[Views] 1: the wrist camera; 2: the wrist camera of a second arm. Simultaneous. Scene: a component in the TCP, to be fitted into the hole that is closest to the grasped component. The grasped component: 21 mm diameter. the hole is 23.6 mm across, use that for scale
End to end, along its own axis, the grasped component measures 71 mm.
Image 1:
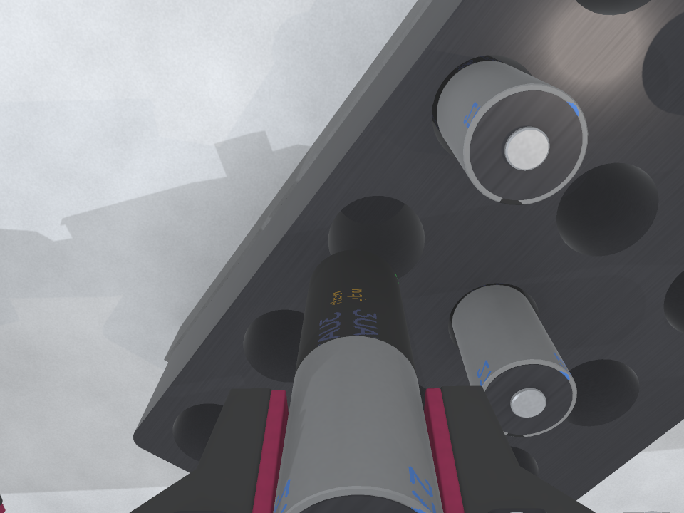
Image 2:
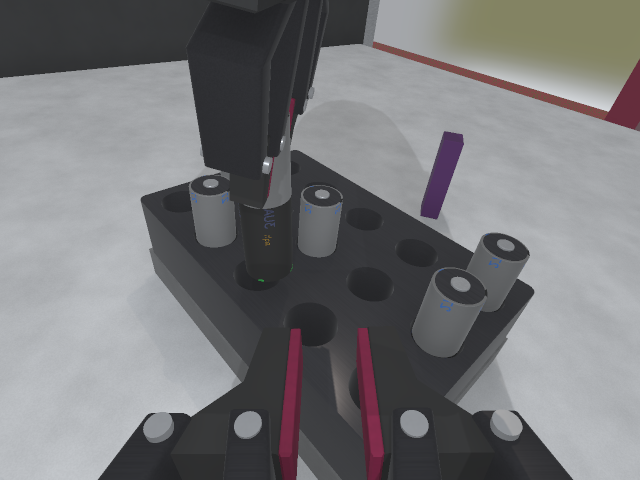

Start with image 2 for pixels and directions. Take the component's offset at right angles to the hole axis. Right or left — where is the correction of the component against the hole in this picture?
Left

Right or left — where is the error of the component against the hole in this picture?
Right

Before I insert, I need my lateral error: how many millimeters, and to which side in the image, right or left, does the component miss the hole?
5 mm, right

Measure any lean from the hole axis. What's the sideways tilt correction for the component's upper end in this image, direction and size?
Right, 3°

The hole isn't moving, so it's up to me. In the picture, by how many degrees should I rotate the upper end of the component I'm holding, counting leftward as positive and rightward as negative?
-3°

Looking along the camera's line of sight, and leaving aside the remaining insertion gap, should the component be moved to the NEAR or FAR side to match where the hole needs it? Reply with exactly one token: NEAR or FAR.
FAR

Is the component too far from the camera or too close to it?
Too close to the camera, by 8 mm.
